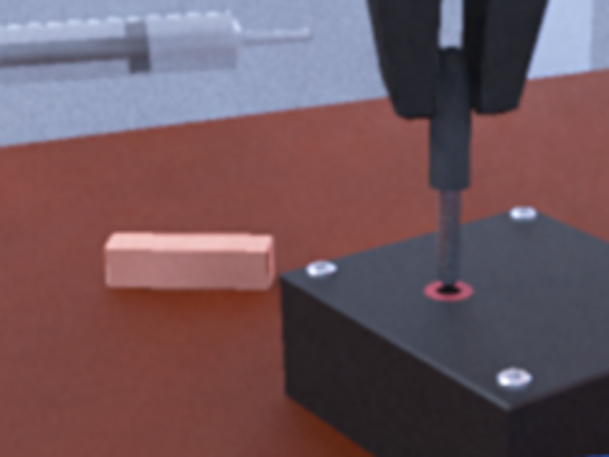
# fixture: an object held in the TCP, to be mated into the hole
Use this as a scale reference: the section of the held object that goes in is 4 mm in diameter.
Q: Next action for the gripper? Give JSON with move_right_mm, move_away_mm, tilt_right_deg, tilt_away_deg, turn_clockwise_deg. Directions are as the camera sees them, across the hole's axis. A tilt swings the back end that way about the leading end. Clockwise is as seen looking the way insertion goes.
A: {"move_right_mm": 0.0, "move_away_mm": 0.0, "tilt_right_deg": 0, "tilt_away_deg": 0, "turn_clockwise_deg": 0}

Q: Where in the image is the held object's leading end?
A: [448, 282]

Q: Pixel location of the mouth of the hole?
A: [448, 290]

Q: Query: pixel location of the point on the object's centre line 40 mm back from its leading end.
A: [451, 56]

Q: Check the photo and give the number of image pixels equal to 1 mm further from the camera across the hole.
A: 2.3

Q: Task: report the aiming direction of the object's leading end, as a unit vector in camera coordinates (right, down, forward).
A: [0.01, 0.88, 0.47]

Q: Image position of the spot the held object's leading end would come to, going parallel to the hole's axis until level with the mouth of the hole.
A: [448, 290]
